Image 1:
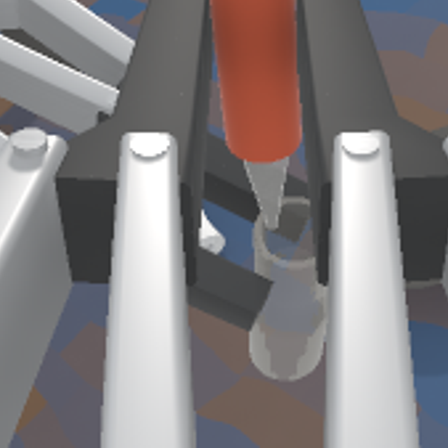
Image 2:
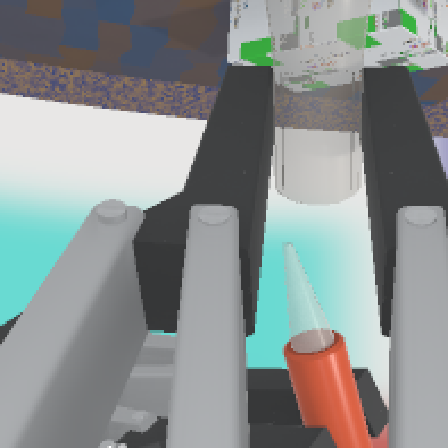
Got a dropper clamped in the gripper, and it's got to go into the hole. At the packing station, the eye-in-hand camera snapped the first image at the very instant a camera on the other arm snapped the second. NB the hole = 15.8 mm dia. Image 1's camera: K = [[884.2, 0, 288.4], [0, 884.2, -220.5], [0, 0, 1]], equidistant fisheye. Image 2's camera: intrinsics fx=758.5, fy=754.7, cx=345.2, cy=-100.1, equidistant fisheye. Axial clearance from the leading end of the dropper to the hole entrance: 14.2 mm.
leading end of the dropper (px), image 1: (271, 225)
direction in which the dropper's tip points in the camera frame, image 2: [-0.20, -0.98, 0.06]
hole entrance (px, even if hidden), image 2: (317, 185)
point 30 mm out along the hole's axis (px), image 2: (317, 290)
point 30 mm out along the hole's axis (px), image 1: (299, 173)

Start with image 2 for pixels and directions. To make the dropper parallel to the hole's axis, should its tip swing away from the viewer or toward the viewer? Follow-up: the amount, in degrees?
toward, 10 deg
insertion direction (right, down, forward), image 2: [0.01, -0.99, -0.11]
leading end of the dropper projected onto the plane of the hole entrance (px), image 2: (286, 191)
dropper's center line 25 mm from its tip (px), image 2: (310, 333)
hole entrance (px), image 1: (294, 231)
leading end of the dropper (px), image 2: (287, 243)

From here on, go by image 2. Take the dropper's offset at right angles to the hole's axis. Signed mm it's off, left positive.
7.0 mm

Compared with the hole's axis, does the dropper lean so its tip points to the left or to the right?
left

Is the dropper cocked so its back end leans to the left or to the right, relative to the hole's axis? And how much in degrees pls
right, 12 deg
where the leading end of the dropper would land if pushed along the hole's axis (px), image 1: (271, 250)

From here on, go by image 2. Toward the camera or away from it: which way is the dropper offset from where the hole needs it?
Toward
